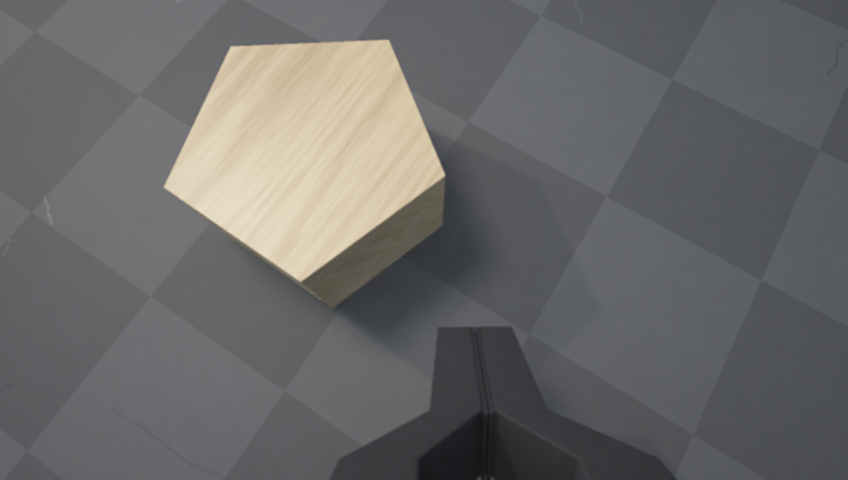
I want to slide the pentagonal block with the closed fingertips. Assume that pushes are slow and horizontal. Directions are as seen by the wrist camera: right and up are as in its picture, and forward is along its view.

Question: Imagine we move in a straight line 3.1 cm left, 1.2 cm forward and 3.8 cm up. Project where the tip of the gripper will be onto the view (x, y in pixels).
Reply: [352, 202]

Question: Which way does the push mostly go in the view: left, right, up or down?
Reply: up

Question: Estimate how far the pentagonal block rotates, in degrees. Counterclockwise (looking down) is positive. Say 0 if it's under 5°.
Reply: 0

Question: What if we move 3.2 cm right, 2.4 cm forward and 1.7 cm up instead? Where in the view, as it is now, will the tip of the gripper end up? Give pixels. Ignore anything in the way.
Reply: [577, 275]

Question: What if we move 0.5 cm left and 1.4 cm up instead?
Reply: [452, 297]

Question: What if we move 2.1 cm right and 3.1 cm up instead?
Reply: [561, 225]

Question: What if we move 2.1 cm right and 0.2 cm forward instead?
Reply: [559, 354]

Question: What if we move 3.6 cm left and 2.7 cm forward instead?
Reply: [342, 334]
